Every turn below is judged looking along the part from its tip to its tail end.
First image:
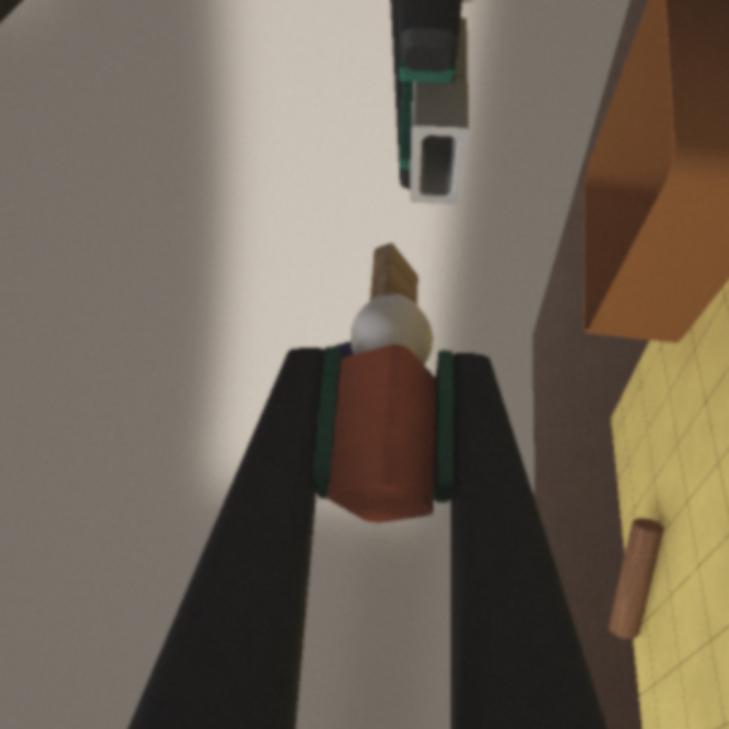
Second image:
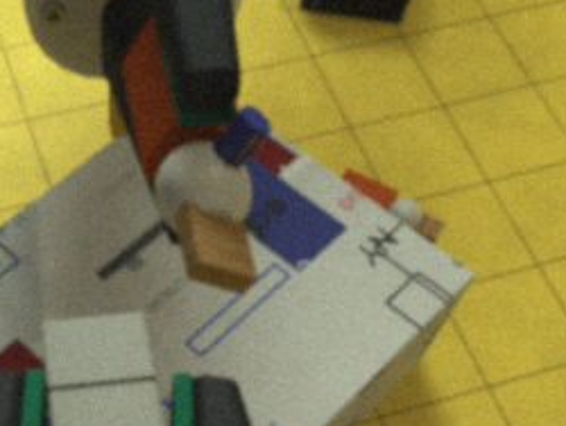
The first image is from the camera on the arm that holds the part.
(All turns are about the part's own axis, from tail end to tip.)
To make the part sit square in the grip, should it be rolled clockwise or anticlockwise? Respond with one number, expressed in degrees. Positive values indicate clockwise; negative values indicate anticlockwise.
-30
